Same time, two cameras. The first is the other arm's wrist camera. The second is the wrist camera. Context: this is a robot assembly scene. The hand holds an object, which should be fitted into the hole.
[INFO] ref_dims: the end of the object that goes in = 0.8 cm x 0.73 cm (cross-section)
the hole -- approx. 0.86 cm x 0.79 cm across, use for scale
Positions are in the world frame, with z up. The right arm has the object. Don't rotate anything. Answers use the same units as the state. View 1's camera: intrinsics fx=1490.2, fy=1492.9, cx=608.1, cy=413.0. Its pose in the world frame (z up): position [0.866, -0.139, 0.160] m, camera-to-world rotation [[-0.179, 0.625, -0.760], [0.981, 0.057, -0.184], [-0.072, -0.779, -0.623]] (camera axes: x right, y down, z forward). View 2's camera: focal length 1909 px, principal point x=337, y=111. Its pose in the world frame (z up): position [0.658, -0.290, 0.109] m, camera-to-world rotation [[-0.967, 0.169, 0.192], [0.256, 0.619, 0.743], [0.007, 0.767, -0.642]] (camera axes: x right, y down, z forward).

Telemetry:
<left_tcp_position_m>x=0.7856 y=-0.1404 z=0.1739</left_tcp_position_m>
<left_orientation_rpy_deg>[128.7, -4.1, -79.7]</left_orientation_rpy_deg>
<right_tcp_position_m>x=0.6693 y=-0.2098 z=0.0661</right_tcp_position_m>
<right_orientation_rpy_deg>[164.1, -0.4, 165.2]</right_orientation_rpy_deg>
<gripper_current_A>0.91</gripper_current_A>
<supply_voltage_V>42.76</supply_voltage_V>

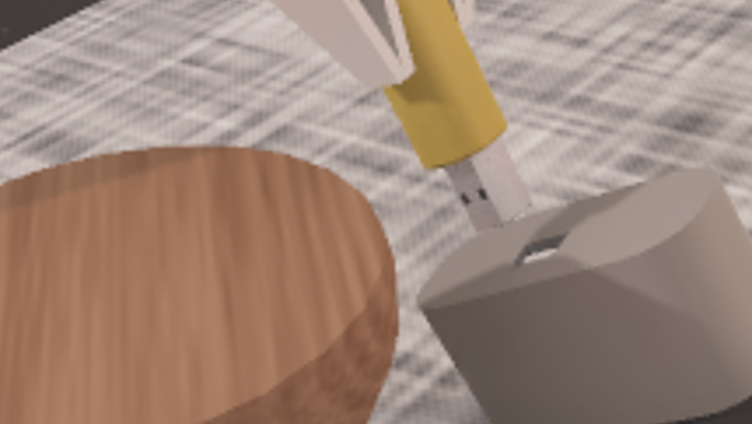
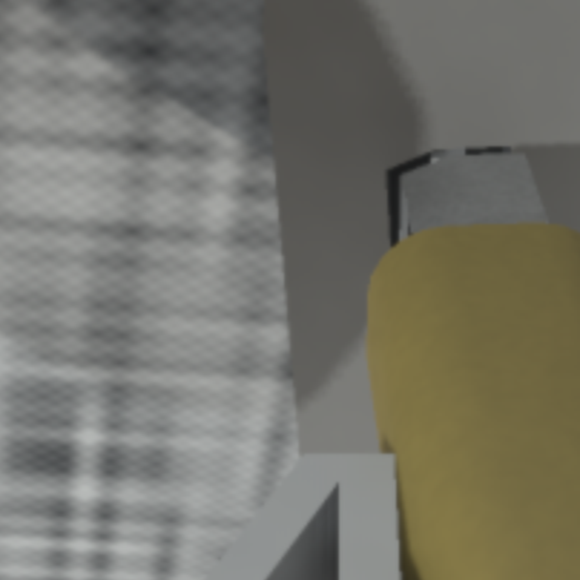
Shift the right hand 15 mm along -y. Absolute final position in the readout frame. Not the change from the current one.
x=0.6693 y=-0.2248 z=0.0661
